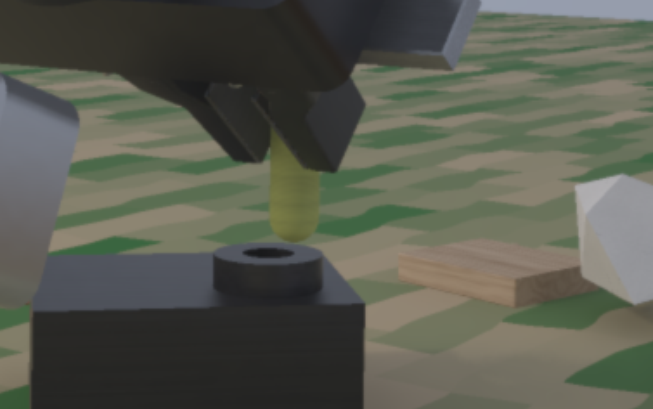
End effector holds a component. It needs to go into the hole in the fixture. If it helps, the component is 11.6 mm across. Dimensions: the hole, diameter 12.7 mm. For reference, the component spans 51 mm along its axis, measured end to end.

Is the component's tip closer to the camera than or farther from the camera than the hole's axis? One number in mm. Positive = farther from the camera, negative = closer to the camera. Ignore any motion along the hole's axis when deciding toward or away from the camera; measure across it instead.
-16.5
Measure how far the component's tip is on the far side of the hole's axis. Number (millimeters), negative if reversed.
-16.5
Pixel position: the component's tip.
(293,241)
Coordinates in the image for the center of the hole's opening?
(268,253)
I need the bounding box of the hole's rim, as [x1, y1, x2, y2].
[242, 247, 294, 258]
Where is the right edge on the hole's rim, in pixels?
(294,253)
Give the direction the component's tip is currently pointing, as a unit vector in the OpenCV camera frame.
[-0.02, 1.00, 0.02]
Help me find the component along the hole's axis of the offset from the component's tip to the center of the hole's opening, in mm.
6.1 mm
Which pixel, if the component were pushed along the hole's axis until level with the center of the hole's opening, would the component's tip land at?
(293,267)
